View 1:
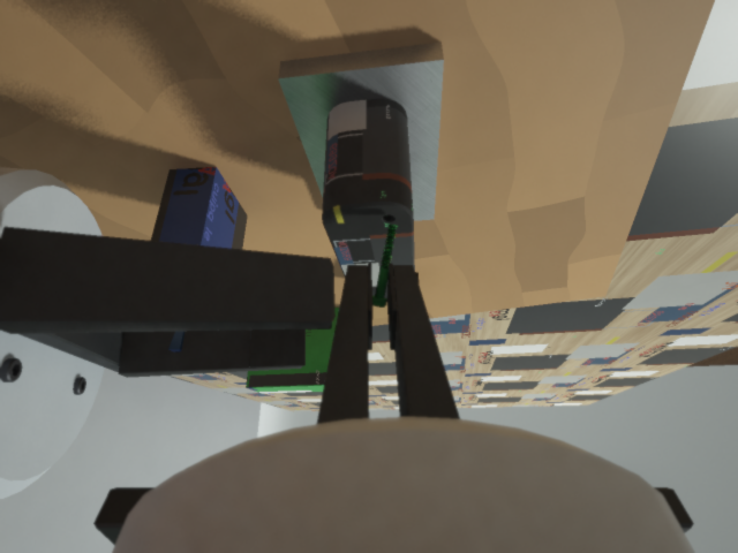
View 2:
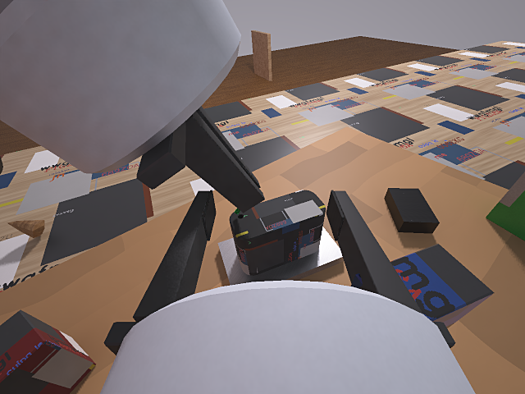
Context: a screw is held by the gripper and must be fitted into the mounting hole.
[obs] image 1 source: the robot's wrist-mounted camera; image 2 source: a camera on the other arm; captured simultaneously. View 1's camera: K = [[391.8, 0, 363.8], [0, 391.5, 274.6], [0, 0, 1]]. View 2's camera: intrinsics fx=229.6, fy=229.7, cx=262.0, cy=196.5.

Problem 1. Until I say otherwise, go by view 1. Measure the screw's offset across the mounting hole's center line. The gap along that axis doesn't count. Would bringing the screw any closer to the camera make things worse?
Yes
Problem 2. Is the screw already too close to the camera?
Yes
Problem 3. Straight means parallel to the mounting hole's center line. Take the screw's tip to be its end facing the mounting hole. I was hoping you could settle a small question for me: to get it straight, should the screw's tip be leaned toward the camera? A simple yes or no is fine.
No
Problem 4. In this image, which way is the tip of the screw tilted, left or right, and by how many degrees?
Right, 12 degrees
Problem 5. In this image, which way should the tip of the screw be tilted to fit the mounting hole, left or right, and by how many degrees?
Left, 12 degrees
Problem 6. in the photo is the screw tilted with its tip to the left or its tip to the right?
right
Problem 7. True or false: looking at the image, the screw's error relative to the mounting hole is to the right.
True
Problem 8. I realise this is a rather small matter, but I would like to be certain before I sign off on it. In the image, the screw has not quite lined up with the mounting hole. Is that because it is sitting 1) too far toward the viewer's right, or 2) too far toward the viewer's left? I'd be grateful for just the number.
1
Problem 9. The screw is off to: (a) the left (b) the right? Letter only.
b
